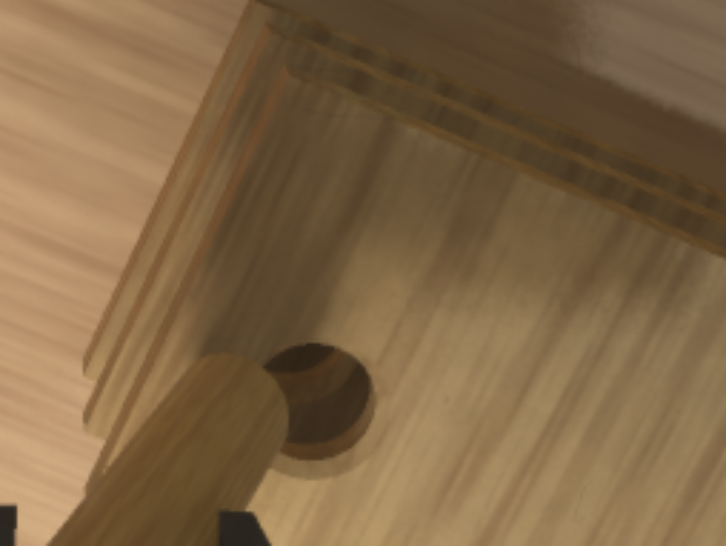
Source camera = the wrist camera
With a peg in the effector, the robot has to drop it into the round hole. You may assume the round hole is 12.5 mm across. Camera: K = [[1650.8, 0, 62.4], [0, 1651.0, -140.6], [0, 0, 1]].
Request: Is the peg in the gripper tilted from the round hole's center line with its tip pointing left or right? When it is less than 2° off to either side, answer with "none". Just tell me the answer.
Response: Right
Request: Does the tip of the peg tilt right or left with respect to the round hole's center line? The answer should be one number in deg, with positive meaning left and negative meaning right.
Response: -18
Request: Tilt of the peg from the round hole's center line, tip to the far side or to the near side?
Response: Far side
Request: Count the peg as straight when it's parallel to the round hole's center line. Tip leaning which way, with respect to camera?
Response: Away from the camera.
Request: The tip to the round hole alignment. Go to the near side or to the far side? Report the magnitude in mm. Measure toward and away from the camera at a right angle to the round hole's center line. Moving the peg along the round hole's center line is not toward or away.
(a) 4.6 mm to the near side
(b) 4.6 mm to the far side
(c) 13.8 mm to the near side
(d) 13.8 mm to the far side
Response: b
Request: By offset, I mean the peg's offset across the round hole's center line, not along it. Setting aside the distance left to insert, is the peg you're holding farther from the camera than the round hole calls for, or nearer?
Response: Nearer
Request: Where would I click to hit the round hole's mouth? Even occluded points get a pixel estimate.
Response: (314, 408)
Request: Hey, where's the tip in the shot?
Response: (230, 411)
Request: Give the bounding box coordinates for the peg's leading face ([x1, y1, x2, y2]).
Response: [173, 353, 288, 470]
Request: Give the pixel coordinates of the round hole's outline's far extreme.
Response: (328, 465)
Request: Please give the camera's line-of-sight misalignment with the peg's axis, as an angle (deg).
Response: 26°
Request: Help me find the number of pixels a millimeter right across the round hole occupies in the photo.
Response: 10.2
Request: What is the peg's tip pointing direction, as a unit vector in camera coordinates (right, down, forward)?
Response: [0.34, -0.05, 0.94]
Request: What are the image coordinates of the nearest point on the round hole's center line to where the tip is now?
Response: (322, 436)
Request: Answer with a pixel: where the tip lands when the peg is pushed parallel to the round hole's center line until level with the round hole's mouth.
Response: (225, 385)
